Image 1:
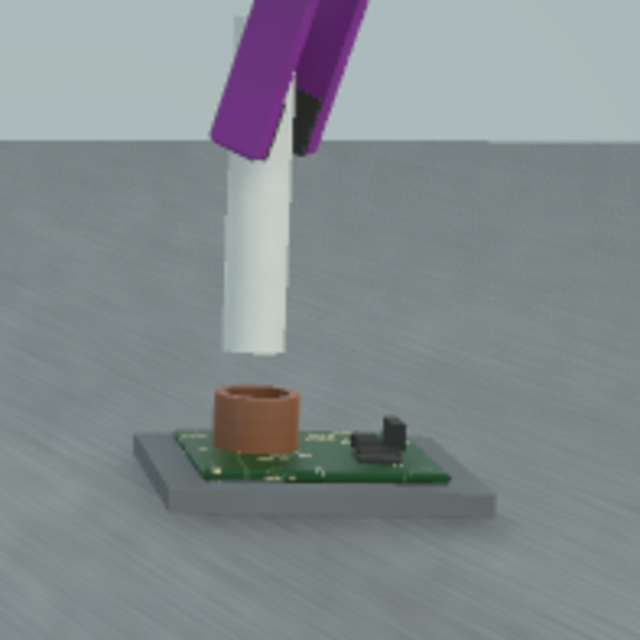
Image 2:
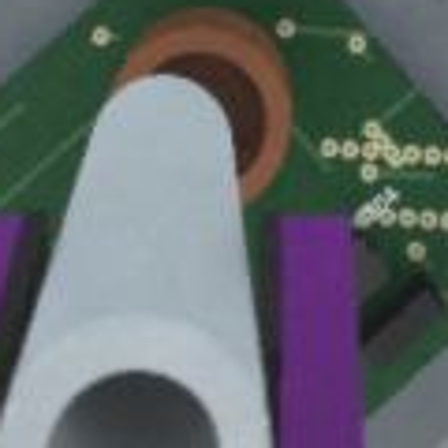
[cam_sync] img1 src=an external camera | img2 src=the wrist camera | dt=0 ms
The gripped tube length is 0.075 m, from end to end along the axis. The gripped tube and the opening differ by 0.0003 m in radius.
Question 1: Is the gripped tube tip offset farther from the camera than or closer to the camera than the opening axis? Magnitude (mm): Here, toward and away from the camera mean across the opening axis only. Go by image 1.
2.7 mm closer
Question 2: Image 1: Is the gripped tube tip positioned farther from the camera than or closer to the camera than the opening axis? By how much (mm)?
2.7 mm closer
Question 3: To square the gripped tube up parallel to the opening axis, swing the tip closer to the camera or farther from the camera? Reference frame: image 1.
Farther
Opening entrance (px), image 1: x=257, y=392
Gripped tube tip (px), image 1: x=252, y=351
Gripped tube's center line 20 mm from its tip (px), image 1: x=256, y=262
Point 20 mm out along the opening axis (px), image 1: x=261, y=305
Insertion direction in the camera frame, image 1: [-0.04, 0.98, 0.19]
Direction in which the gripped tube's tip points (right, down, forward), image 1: [-0.03, 0.99, 0.11]
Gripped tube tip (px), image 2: x=161, y=148
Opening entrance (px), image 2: x=198, y=122
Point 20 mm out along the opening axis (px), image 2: x=184, y=176
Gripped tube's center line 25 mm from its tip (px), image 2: x=155, y=211
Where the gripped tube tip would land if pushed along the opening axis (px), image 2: x=169, y=123
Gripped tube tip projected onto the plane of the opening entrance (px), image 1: x=250, y=393
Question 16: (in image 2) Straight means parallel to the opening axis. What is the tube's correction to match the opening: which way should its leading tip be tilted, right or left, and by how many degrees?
Right, 4 degrees
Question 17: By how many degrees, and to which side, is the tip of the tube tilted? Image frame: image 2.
4° to the left
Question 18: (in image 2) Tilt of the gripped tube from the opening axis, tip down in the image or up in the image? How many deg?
3 degrees down
